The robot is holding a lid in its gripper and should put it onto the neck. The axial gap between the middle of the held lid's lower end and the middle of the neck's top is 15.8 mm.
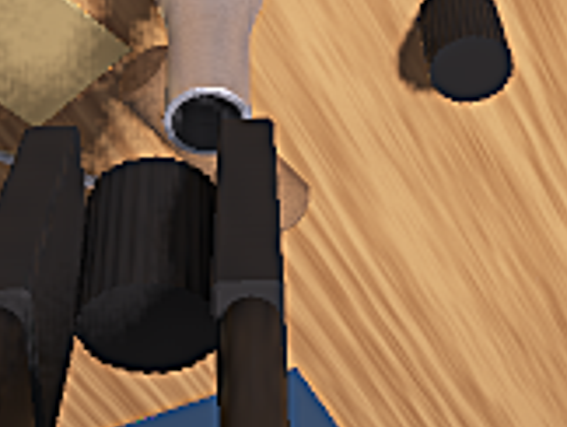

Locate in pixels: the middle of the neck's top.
(207, 123)
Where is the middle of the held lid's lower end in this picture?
(155, 203)
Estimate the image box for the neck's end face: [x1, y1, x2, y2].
[163, 88, 251, 156]
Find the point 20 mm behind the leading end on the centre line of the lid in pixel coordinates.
(149, 325)
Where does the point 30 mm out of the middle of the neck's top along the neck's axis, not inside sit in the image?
(205, 275)
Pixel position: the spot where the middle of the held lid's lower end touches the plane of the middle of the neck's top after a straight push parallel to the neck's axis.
(159, 128)
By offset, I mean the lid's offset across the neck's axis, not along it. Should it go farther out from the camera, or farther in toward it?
Farther in toward the camera, 1.3 mm.
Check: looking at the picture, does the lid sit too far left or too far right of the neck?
Too far left
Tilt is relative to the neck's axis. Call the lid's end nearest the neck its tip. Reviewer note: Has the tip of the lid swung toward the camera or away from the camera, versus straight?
The tip has swung 5° toward the camera.
